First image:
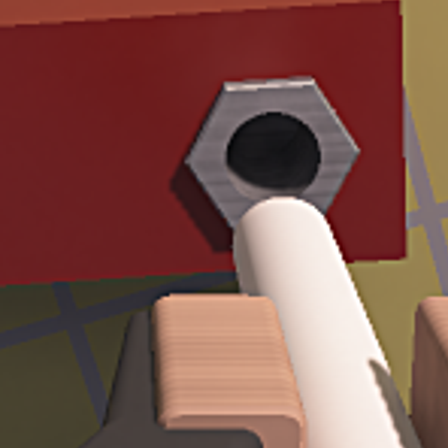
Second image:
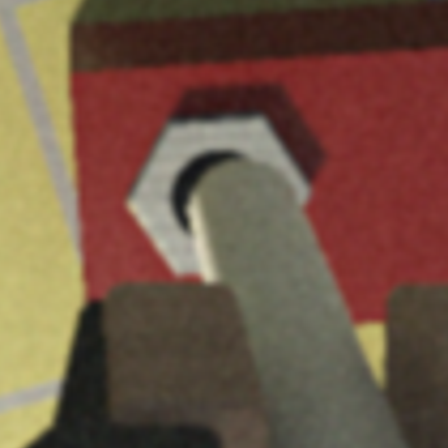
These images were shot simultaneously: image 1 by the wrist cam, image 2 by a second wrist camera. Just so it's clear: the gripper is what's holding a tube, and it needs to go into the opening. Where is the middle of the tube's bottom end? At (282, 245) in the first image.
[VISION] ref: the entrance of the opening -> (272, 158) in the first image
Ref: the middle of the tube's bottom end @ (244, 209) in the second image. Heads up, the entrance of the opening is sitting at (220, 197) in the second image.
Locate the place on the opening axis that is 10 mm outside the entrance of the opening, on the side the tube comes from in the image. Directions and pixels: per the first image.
(281, 182)

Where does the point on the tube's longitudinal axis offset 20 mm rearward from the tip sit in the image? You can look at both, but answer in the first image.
(303, 313)

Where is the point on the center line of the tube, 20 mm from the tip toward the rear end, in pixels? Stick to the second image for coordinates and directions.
(267, 281)

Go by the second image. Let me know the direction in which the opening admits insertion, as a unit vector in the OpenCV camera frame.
[-0.01, -0.24, 0.97]

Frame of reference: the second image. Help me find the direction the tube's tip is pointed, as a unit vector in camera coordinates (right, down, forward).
[-0.01, -0.24, 0.97]

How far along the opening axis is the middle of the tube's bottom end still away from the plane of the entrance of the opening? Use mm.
18.2 mm

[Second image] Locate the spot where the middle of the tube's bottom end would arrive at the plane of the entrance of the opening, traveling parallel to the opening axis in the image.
(227, 157)

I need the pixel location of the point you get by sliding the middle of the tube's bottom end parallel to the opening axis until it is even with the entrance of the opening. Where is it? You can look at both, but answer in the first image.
(266, 195)

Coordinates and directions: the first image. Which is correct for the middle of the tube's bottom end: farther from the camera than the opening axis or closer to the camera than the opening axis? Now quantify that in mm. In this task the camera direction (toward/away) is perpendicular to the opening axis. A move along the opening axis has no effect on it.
4.3 mm farther

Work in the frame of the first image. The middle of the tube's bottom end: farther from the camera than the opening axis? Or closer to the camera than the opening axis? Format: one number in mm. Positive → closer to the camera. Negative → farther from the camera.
-4.3

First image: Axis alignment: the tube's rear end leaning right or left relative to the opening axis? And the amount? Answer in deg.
0°

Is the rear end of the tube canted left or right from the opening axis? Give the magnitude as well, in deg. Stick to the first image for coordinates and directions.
0°

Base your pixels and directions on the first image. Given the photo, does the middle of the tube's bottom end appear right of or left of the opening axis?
left

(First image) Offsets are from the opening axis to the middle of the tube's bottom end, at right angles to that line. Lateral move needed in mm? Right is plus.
2.2 mm

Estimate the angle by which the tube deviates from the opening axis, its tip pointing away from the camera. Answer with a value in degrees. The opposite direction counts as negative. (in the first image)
0
